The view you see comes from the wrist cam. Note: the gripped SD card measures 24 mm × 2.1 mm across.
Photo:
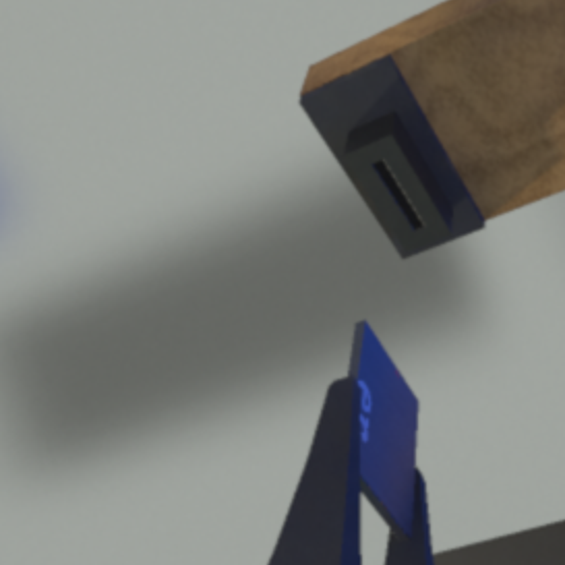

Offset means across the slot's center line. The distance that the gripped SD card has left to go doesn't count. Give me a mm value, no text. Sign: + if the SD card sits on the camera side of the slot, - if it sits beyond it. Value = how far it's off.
18.6

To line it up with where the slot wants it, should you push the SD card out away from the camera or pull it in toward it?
Push out

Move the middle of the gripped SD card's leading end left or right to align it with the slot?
left
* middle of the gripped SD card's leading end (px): (388, 362)
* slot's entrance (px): (399, 196)
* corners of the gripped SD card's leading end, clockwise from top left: (355, 322), (365, 318), (419, 400), (409, 403)
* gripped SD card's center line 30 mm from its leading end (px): (375, 492)
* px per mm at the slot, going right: 3.5
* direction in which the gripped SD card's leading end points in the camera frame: [0.03, -0.62, 0.79]
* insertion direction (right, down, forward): [0.04, -0.61, 0.79]
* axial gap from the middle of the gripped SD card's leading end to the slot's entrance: 85.1 mm
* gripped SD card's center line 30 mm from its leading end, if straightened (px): (374, 491)
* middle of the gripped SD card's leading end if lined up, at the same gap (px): (370, 424)
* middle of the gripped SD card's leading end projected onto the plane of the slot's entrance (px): (413, 141)
